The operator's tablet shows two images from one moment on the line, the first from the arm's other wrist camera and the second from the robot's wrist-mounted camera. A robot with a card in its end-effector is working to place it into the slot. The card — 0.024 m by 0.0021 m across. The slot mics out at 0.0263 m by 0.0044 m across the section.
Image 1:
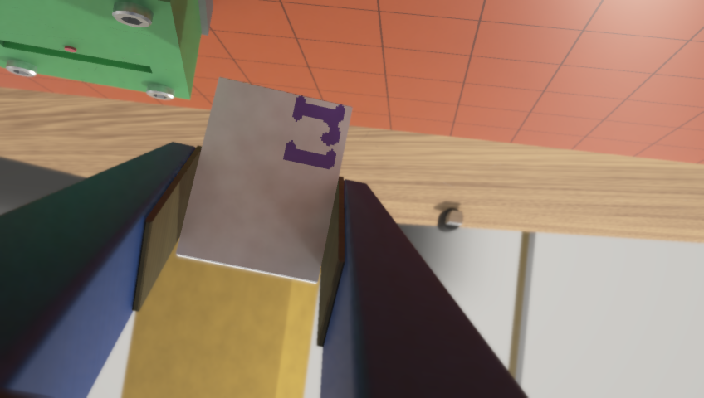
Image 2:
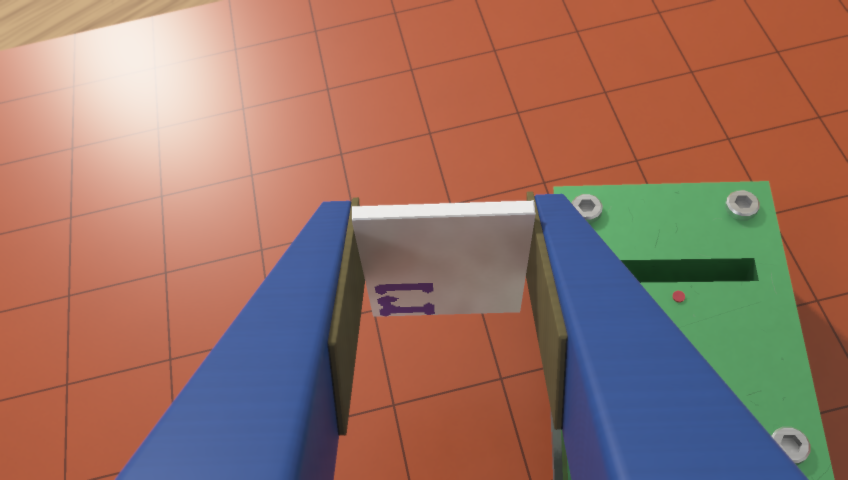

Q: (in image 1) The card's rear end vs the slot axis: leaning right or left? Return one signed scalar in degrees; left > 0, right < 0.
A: 4

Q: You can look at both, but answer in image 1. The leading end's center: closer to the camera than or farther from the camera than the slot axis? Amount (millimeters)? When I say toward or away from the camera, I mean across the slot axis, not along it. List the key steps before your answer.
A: Image 1: leading end at (286, 93), slot at (76, 56)
Image 2: leading end at (446, 309), slot at (674, 270)
Let g be the gap along the axis, d the offset away from image 1's camera, and s the offset to the right in image 1
s ≈ 36.8 mm
In image 1 it looks -2.3 mm out along the axis: 0.97 g + 0.25 d - 0.04 s = -2.3
In image 2 it looks -16.0 mm out along the axis: 0.53 g + 0.83 d - 0.2 s = -16.0
Solving: g = 2.2 mm, d = -11.8 mm
=> 11.8 mm closer

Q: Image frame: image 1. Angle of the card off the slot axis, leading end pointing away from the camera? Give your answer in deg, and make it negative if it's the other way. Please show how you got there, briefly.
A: If it were straight, the card would be seen about 75° from end-on
It's seen about 71° from end-on
Its rear end leans 75 - 71 = 4° closer to the camera, so its leading end points farther from the camera
=> 4

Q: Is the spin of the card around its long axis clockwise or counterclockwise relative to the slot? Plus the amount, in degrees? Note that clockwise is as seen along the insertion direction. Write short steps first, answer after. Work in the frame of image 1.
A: Across its leading end, its midline runs from (219, 78) to (352, 108)
Matched to the slot, that would run from (219, 76) to (351, 109)
So it's rolled about 3° counterclockwise
=> 3° counterclockwise
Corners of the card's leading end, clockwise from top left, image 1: (219, 76), (352, 106), (351, 110), (219, 80)
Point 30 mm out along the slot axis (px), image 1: (45, 220)
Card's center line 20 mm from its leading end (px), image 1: (262, 201)
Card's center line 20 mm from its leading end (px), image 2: (444, 252)
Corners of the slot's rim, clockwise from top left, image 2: (593, 260), (754, 258), (758, 281), (595, 283)
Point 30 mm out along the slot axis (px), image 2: (706, 159)
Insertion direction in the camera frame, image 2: [0.10, 0.54, 0.84]
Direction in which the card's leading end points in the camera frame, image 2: [0.03, 0.48, 0.88]
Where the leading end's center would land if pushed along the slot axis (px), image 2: (447, 314)
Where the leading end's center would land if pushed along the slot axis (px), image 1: (288, 82)

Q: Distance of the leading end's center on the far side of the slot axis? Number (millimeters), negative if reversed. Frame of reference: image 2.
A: -11.7

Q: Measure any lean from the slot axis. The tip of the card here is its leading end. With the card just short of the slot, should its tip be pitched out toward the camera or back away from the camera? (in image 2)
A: Out toward the camera

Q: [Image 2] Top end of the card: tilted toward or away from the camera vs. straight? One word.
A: toward
